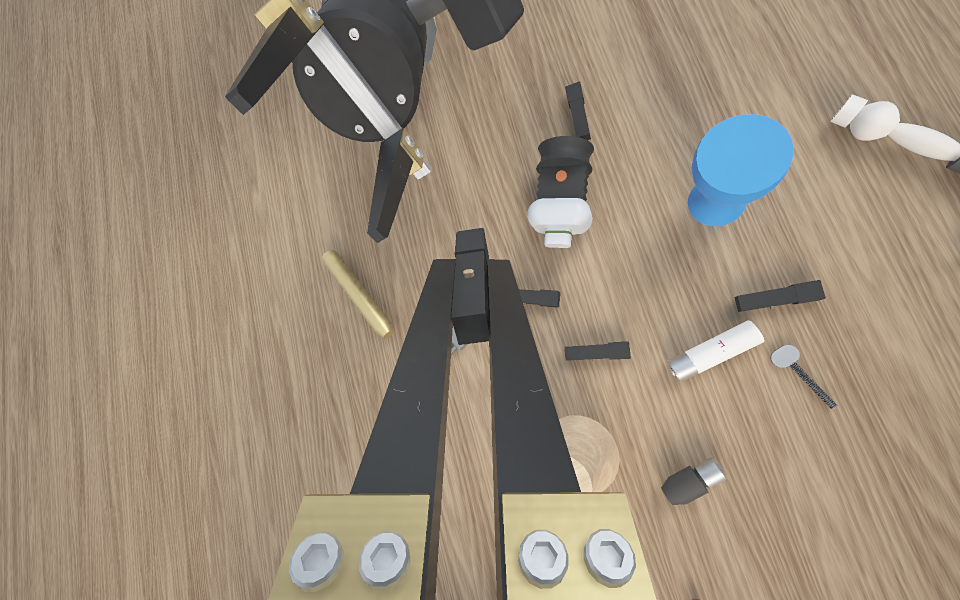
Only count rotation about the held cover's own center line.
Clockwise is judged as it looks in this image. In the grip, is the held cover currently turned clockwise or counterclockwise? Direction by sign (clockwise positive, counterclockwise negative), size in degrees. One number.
-10
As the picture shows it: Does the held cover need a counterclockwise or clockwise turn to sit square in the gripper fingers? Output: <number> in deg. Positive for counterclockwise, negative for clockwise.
-10
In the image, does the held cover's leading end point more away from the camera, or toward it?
Away
